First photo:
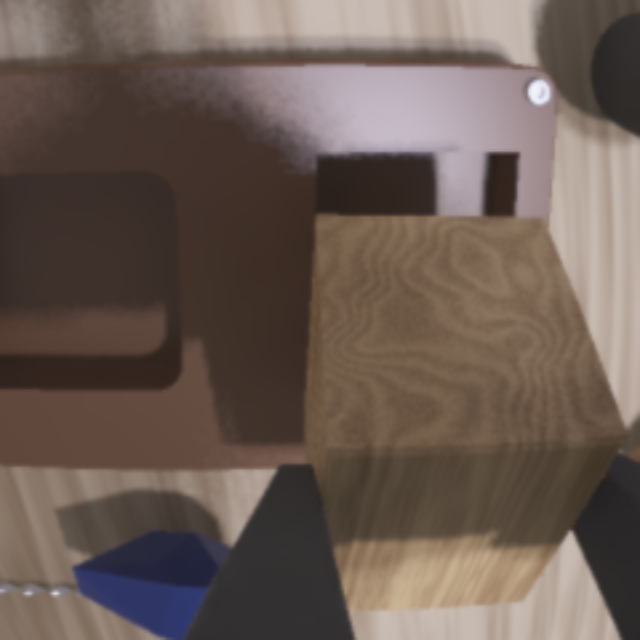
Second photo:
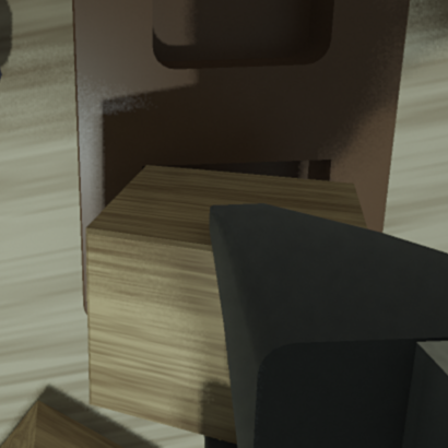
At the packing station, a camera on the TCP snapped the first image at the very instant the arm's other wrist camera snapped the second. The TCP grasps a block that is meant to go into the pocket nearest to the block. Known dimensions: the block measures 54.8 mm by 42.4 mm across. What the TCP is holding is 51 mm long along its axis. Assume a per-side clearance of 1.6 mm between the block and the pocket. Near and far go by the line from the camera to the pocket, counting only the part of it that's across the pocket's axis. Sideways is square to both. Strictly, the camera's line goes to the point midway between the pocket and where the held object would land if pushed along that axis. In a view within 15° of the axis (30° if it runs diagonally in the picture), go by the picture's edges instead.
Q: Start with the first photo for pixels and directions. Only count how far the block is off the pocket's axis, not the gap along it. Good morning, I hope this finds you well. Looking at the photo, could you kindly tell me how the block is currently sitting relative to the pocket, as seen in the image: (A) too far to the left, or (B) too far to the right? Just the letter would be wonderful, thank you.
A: A

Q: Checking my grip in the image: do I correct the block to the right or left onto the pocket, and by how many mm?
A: Right, 4.0 mm

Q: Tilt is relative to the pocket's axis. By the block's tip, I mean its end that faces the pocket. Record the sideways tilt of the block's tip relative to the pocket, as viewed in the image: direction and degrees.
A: Right, 3°

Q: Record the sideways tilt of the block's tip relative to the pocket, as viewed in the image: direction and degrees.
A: Right, 3°

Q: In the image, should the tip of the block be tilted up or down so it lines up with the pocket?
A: down

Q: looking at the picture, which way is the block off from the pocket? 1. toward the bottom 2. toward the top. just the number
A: 1

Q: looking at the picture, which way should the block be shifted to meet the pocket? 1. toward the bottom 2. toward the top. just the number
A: 2

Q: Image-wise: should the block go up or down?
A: Up
